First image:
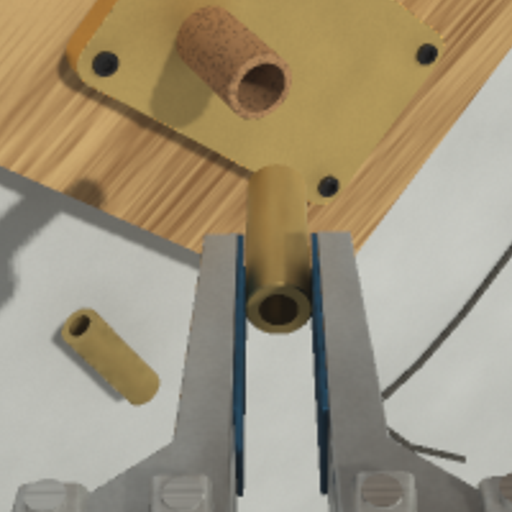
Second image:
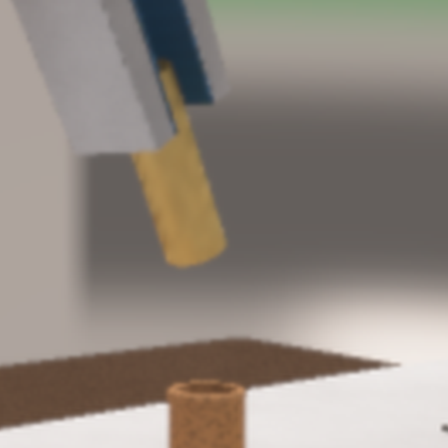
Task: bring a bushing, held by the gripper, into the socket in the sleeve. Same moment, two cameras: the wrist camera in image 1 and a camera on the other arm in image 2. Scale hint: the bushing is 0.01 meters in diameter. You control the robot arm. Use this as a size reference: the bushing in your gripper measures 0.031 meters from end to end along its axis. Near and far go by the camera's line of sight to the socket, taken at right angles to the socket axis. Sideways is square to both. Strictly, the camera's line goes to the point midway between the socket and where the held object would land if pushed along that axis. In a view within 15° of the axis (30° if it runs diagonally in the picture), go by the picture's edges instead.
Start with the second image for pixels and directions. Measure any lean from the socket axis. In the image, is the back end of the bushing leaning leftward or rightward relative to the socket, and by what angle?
Leftward, 16°
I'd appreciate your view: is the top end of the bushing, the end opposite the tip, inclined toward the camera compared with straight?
Yes
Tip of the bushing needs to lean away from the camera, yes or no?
No
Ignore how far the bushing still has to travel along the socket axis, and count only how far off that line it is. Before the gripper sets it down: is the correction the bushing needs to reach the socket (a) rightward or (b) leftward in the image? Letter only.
a
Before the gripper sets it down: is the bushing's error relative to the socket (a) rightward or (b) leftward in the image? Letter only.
b
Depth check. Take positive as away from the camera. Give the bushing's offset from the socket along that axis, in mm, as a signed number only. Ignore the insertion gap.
-10.9
